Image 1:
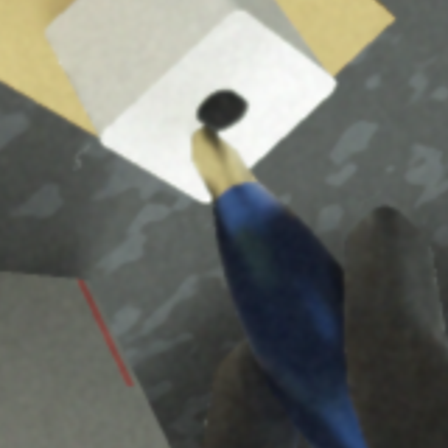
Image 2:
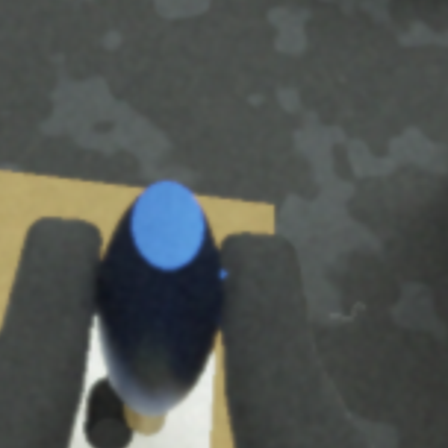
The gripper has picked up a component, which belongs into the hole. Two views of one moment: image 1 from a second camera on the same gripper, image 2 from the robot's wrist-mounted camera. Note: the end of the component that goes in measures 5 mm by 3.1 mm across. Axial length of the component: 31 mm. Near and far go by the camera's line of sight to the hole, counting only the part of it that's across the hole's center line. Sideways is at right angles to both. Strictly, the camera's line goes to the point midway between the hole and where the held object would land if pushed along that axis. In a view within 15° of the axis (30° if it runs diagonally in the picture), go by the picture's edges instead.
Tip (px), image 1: (204, 136)
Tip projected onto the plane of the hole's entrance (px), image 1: (203, 134)
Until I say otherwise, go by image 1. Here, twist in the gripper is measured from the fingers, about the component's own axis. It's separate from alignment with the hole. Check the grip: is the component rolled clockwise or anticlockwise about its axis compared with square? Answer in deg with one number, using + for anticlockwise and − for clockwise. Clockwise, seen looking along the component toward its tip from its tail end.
0
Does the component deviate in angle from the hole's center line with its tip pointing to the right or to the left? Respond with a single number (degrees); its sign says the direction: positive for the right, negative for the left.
2
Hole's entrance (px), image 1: (222, 110)
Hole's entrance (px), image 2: (110, 414)
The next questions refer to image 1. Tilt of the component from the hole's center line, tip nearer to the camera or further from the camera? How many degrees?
3° further
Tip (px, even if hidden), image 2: (145, 410)
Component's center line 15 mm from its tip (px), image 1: (288, 288)
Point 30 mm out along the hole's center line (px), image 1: (435, 445)
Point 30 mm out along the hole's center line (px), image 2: (117, 208)
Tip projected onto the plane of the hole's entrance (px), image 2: (145, 411)
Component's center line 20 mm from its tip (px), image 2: (158, 300)
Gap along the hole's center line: 0.2 mm
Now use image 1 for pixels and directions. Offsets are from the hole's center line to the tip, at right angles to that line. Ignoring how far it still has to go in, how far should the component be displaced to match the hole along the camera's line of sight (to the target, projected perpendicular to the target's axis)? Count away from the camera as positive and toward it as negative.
-1.2 mm
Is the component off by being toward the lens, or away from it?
Away from the lens, 1.2 mm.
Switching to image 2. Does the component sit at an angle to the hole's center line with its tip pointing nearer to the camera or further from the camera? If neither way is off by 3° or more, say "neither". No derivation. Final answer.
Further
